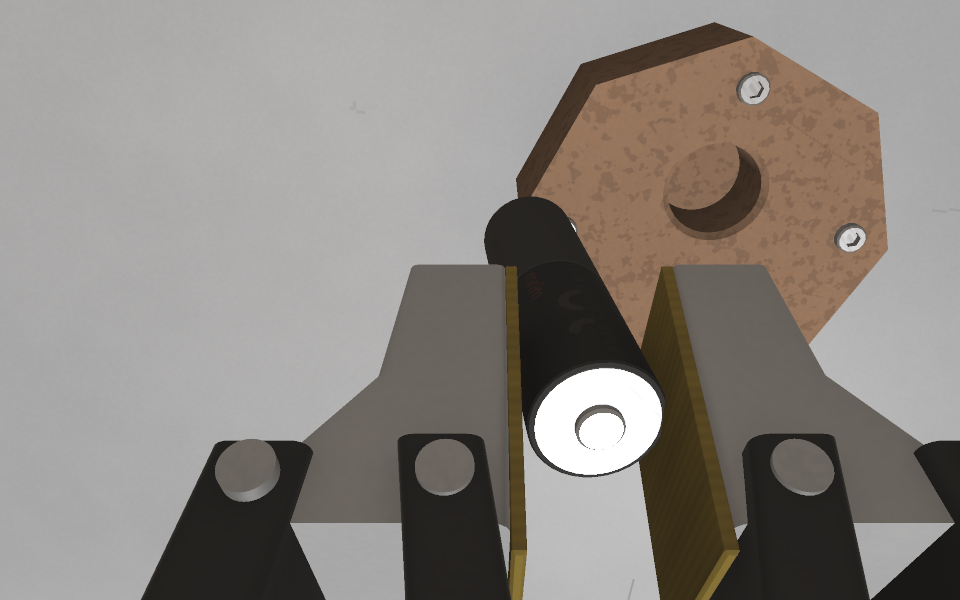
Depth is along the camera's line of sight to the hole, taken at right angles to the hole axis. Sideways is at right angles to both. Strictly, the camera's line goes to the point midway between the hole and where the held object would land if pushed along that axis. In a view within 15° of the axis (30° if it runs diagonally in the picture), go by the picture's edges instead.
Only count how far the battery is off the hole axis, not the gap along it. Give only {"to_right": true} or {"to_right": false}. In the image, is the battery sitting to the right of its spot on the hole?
{"to_right": false}
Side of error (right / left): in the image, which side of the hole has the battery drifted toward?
Left
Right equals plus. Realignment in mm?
30.9 mm
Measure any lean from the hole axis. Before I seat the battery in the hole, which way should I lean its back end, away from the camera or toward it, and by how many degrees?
Toward the camera, by 3 degrees.
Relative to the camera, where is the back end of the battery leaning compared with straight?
Away from the camera
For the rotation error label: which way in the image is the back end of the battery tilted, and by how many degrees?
Right, 5°
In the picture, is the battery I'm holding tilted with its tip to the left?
Yes
